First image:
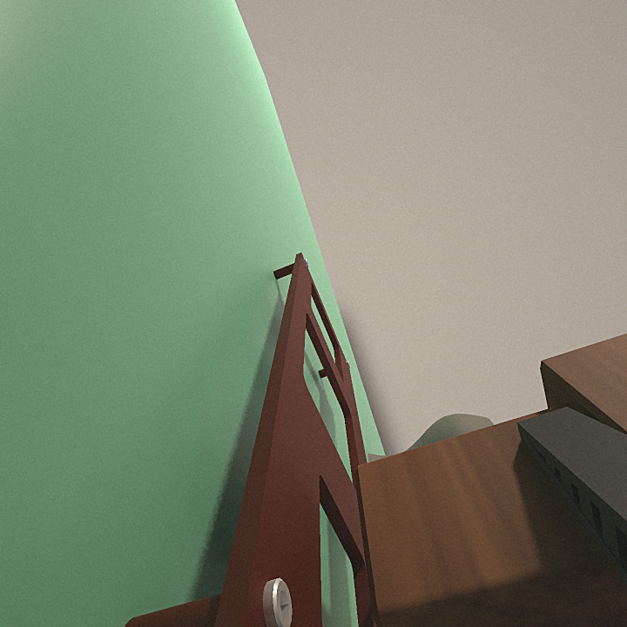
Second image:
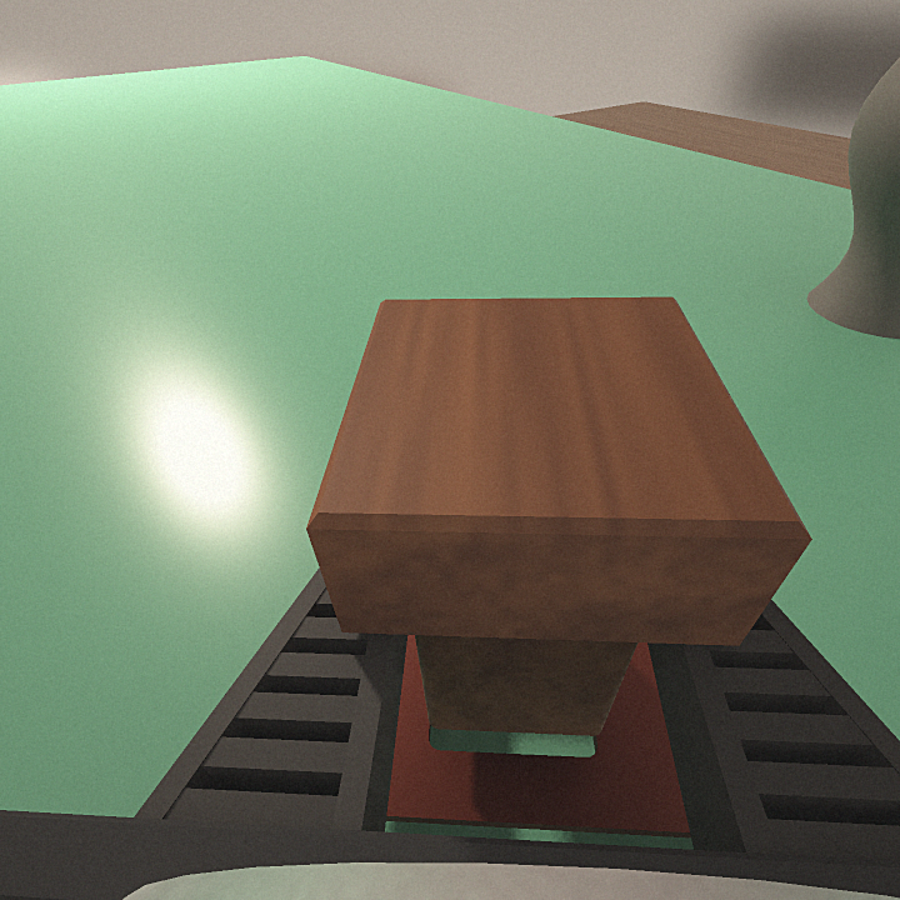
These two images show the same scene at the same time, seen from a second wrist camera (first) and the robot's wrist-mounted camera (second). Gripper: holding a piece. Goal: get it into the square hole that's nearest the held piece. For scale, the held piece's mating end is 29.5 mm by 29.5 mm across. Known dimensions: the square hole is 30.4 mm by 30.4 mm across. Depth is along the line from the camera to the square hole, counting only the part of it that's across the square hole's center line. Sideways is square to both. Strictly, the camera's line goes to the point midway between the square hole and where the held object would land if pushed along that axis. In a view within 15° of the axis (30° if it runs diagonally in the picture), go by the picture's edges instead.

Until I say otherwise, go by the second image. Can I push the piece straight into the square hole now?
Yes. It's lined up and straight, so push it straight in.
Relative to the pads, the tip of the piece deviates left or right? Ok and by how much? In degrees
0 deg
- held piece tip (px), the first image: (384, 578)
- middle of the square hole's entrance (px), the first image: (349, 588)
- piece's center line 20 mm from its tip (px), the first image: (490, 552)
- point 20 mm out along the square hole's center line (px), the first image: (452, 561)
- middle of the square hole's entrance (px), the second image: (509, 669)
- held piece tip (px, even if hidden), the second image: (511, 651)
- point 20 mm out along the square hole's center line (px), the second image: (513, 616)
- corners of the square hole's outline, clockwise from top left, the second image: (439, 600), (577, 604), (599, 757), (427, 749)
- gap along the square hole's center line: 7 mm
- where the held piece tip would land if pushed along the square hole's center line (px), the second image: (510, 669)
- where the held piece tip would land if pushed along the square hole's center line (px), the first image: (349, 588)
